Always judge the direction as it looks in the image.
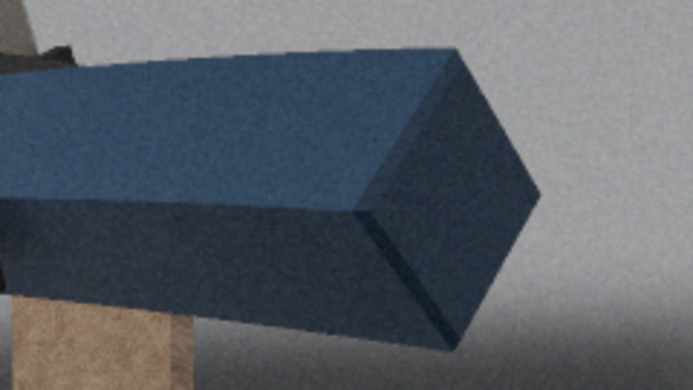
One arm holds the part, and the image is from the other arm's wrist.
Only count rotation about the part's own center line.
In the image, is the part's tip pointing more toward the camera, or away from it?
toward
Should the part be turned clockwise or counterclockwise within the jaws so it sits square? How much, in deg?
25° clockwise
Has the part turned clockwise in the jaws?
no
